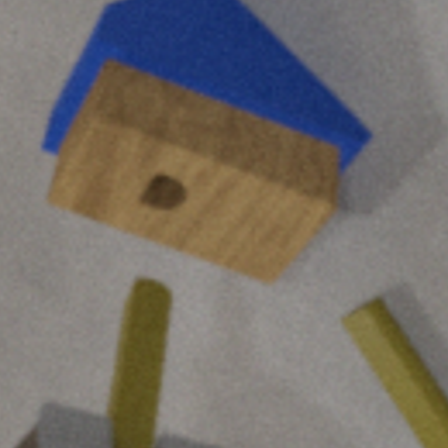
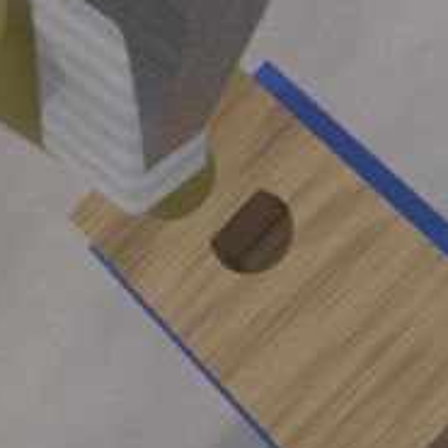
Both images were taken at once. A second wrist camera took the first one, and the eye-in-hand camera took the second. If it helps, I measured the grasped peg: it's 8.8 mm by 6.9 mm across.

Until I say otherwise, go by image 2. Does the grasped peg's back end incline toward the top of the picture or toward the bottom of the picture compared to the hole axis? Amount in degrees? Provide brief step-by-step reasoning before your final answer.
Leading end at x=170, y=174
30 mm back along its center line: x=23, y=69
If it were straight, that would be at x=23, y=69
The difference has a component of 0.0 px toward the bottom of the picture
At about 12.3 px/mm, that's 0.0 / 12.3 = 0.0 mm
Its back end leans asin(0.0 / 30) = 0° that way
Final answer: 0°

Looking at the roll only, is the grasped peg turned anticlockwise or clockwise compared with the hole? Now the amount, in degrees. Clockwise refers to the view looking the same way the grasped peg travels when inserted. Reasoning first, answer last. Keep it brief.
Across its leading end, its midline runs from x=141, y=212 to x=199, y=136
Matched to the hole, that would run from x=137, y=209 to x=203, y=139
So it's rolled about 7° anticlockwise
Final answer: 7° anticlockwise
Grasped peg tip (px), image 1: x=145, y=294
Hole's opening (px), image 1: x=160, y=192
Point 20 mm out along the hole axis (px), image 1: x=147, y=283
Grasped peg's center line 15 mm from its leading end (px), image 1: x=133, y=374
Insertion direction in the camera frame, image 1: [0.16, -0.70, 0.70]
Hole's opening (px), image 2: x=251, y=231
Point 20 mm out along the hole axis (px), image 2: x=179, y=180
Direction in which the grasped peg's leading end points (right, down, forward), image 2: [0.45, 0.32, 0.84]
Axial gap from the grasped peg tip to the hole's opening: 22.2 mm
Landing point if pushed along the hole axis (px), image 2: x=250, y=231
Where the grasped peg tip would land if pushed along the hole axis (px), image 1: x=160, y=192
